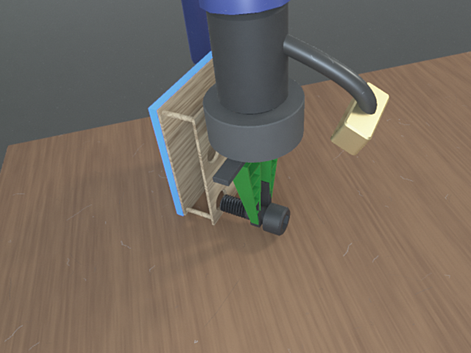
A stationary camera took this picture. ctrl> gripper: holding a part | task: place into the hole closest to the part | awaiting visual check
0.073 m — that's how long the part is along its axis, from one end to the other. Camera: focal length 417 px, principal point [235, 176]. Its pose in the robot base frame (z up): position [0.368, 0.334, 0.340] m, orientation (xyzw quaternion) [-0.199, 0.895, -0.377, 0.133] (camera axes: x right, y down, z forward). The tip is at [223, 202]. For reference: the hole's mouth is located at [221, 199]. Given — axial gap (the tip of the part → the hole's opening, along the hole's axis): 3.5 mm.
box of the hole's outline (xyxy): [216, 190, 225, 208]
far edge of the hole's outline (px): [224, 200]
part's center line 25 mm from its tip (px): [243, 208]
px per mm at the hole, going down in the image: 0.9
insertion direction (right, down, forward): [-0.89, -0.26, 0.39]
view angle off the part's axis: 67°
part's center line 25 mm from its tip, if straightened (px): [243, 208]
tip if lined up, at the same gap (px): [224, 200]
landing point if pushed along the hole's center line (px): [220, 201]
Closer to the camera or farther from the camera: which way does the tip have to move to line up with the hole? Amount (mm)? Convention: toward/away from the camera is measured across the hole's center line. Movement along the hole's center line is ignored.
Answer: Can't tell exactly from this view: probably between 9.0 mm closer and 3.0 mm farther. A closer look or another angle would help.
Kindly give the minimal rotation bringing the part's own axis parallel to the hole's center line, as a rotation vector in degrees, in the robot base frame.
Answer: [0, 0, 0]
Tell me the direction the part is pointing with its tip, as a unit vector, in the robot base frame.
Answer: [1.00, 0.00, 0.00]
